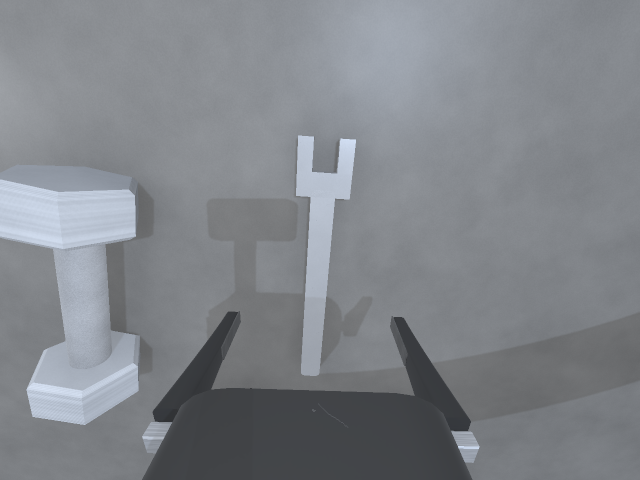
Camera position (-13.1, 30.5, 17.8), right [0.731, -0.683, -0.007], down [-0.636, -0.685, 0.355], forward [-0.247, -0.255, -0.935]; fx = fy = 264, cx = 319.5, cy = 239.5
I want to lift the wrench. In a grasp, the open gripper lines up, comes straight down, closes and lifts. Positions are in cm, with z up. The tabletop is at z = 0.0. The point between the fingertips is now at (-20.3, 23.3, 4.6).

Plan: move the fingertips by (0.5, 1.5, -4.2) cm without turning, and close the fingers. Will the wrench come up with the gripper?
Yes

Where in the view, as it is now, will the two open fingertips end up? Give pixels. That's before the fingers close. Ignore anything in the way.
(246, 264) and (370, 268)

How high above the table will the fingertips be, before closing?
0.4 cm

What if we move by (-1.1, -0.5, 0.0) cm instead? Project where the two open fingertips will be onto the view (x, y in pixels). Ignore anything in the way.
(235, 331) and (382, 336)

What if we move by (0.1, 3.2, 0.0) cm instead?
(198, 281) and (356, 286)

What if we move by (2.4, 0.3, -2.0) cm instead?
(270, 273) and (410, 278)

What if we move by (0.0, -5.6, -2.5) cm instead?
(306, 340) and (428, 344)

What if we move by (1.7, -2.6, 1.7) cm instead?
(287, 347) and (451, 352)

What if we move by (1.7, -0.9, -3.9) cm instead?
(279, 277) and (403, 281)
